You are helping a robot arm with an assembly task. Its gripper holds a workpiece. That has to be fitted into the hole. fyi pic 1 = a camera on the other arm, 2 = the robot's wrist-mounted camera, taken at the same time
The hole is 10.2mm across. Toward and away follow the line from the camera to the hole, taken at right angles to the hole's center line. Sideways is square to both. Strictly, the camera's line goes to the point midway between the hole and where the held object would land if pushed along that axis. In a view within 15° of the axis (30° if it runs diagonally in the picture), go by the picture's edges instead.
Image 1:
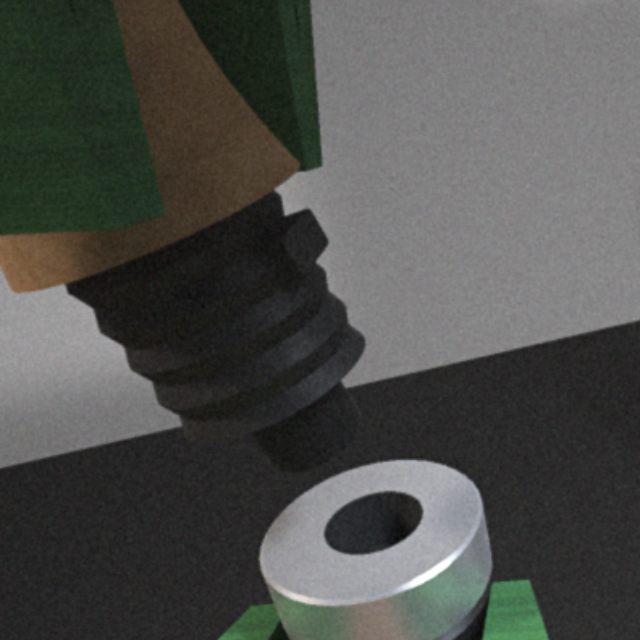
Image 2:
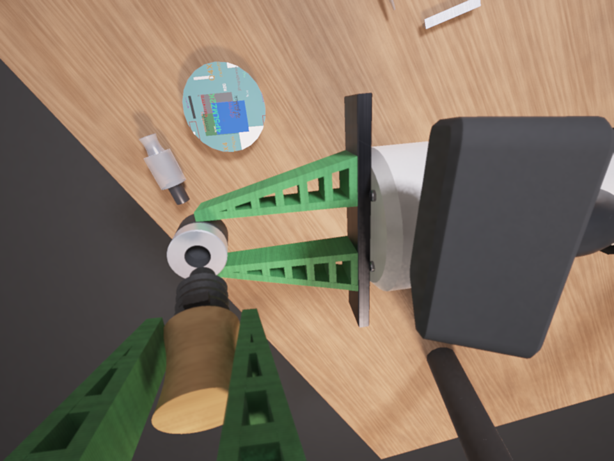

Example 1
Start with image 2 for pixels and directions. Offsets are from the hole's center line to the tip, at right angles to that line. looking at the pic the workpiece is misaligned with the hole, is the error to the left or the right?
to the right

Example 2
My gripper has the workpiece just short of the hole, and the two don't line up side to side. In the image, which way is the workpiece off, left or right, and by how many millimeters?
Right, 3.4 mm

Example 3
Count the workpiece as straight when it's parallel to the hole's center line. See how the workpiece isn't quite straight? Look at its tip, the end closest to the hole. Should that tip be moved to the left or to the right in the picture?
Right

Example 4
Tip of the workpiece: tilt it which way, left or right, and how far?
8° to the right

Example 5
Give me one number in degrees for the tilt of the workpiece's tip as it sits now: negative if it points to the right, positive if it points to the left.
+8°

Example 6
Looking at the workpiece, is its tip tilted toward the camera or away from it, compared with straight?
toward

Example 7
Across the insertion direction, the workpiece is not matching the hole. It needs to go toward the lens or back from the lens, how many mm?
Toward the lens, 0.7 mm.
